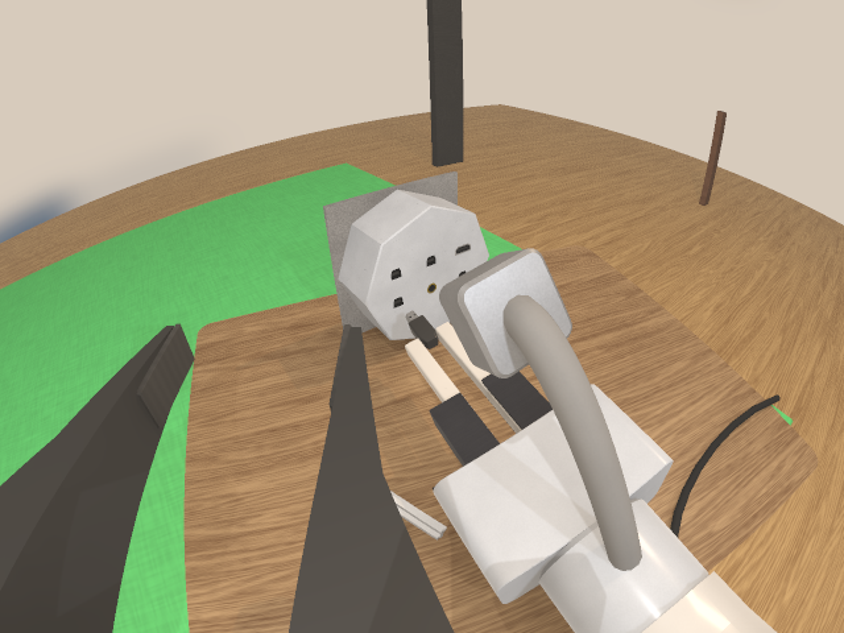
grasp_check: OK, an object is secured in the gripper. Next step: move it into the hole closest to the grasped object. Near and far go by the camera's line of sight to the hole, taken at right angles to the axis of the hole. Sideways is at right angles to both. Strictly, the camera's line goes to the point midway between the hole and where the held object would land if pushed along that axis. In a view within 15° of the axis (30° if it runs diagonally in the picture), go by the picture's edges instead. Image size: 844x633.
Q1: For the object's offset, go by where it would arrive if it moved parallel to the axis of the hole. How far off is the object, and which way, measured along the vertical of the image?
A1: 1.7 mm toward the bottom

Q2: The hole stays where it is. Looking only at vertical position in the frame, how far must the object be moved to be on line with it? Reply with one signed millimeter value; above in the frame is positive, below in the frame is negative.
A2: +1.7 mm

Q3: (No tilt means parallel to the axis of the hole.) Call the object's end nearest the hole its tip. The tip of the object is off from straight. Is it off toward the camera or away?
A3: away

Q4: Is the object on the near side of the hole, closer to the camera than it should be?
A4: No

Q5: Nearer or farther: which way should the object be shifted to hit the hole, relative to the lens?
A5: Nearer

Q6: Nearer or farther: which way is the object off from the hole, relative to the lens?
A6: Farther

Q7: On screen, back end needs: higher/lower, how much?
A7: Higher, 7.3°

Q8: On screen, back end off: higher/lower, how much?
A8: Lower, 7.3°

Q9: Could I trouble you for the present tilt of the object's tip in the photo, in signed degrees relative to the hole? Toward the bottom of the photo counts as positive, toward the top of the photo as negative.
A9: -7.3°
